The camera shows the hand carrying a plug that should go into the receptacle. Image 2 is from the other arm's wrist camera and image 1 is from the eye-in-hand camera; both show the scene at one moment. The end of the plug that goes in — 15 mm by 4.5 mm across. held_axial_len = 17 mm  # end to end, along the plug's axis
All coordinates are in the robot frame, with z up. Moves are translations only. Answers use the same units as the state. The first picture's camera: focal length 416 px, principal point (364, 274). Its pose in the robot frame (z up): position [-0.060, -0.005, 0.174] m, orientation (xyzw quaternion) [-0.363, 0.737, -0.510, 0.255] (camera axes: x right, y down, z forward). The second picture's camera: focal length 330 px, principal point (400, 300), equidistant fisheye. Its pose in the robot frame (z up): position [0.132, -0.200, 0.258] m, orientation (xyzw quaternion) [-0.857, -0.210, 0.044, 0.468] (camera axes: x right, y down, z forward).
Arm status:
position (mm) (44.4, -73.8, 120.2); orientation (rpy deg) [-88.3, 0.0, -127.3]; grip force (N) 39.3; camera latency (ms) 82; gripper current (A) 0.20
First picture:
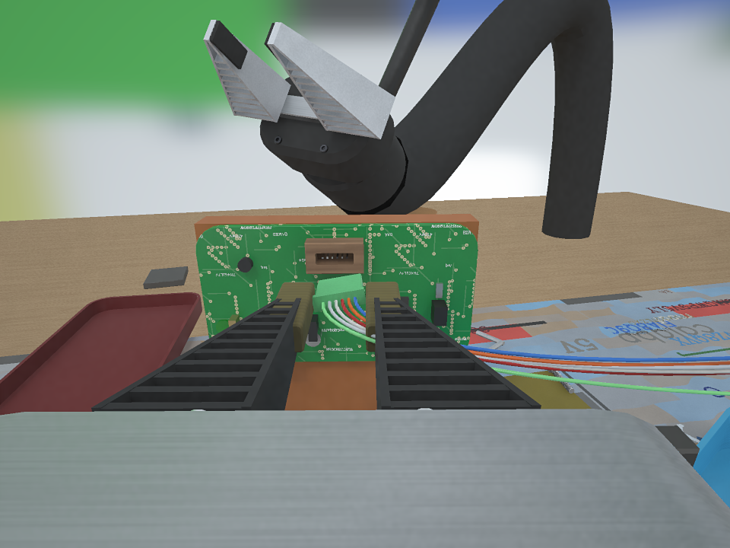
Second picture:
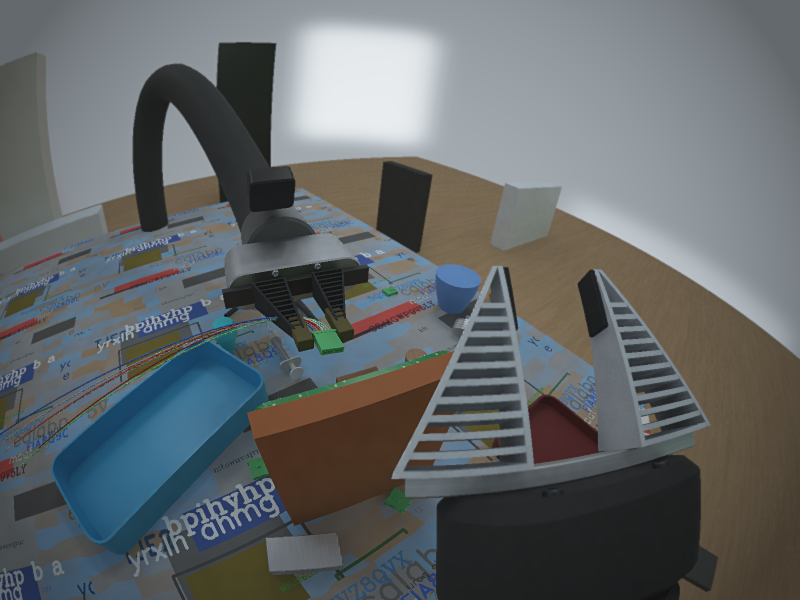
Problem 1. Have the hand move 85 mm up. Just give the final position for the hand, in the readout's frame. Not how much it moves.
(44.4, -73.8, 205.2)

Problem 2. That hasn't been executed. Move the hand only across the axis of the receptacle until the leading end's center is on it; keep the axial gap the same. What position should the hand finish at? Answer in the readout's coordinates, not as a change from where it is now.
(46.6, -70.9, 120.4)
